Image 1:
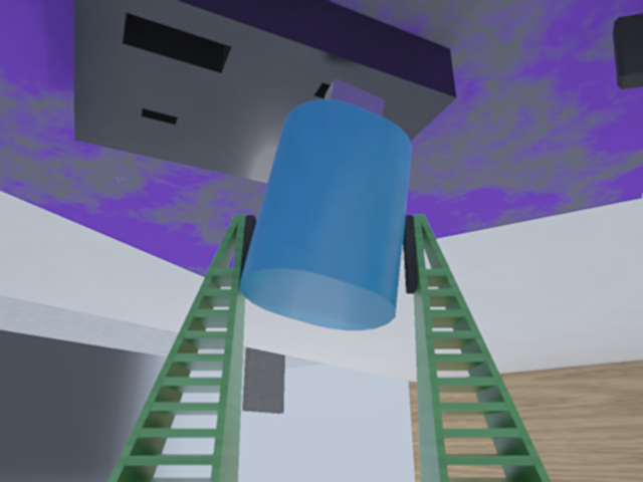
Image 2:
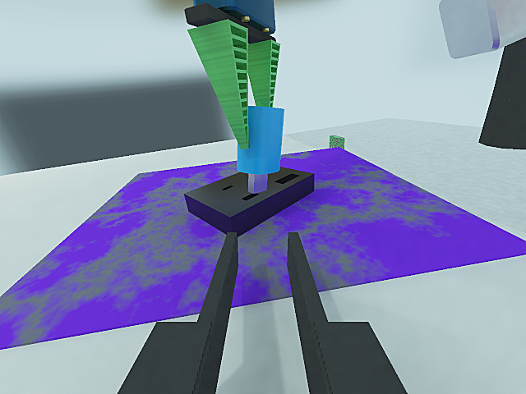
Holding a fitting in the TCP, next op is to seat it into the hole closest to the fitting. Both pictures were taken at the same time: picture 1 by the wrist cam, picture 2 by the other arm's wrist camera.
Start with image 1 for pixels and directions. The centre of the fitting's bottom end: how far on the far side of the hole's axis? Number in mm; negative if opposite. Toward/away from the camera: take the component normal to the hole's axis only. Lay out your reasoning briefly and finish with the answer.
Image 1: tip at [355, 96], hole at [341, 96]
Image 2: tip at [257, 191], hole at [250, 196]
Let g be the gap along the axis, d the offset away from image 1's camera, and s the offset to the right in image 1
s ≈ 4.1 mm
In image 1 it looks 0.0 mm out along the axis: 0.77 g + 0.64 d - 0.01 s = 0.0
In image 2 it looks 6.3 mm across the axis (right is positive): -0.92 d - 0.4 s = 6.3
Solving: g = 7.2 mm, d = -8.6 mm
Answer: -8.6
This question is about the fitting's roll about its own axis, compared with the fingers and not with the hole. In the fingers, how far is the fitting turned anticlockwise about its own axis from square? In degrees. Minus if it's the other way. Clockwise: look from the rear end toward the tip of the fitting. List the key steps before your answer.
Across its tip, its midline runs from [331, 85] to [378, 106]
Square in the fingers, that would run from [329, 93] to [380, 99]
So it's rolled about 22° clockwise
Answer: -22
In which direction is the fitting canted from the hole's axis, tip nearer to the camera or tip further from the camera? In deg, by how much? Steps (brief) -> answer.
If it were straight, the fitting would be seen about 51° from end-on
It's seen about 45° from end-on
Its rear end leans 51 - 45 = 6° nearer to the camera, so its tip points further from the camera
Answer: further, 6 degrees
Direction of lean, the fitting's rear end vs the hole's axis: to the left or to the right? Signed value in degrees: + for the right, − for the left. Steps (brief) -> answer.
Tip at [355, 96]
50 mm back along its center line: [327, 248]
If it were straight, that would be at [360, 259]
The difference has a component of 32.5 px to the left
At about 4.13 px/mm, that's 32.5 / 4.13 = 7.9 mm
Its rear end leans asin(7.9 / 50) = 9° that way, so its tip points to the right
Answer: -9
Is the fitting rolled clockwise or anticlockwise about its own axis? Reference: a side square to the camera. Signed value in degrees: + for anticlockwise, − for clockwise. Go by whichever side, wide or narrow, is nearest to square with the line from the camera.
-17
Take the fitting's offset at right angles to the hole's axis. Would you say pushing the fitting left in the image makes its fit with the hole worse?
No
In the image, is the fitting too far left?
No
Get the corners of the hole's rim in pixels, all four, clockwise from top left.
[322, 82], [368, 97], [358, 109], [313, 95]
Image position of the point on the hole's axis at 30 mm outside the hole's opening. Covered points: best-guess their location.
[342, 181]
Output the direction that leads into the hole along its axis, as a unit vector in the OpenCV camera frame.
[-0.01, -0.93, 0.38]
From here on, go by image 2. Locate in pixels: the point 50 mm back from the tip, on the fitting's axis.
[260, 127]
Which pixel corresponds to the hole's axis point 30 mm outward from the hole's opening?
[245, 162]
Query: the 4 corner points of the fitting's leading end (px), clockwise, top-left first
[248, 192], [260, 188], [266, 190], [253, 193]
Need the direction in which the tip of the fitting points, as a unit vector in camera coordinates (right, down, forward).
[-0.06, 0.95, 0.32]
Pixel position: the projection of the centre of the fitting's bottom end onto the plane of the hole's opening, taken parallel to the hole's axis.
[258, 199]
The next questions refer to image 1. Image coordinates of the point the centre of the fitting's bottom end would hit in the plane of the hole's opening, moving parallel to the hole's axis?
[354, 76]
